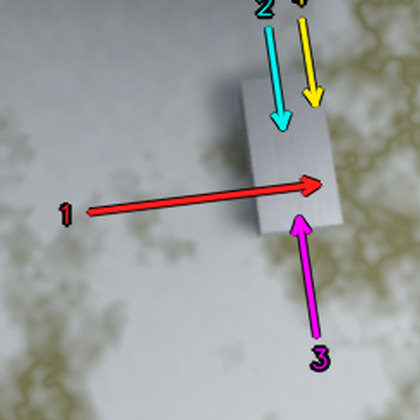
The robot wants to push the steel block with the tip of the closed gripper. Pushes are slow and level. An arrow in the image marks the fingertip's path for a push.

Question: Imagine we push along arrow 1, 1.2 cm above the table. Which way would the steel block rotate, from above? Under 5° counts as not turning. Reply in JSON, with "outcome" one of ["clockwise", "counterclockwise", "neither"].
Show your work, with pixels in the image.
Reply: The push goes from (90, 212) to (317, 184).
In the image, it goes mostly right.
The center of mass is at (287, 156).
The push's line passes below the center of mass.
Pushing right, below the center of mass, turns it counterclockwise.
Answer: {"outcome": "counterclockwise"}
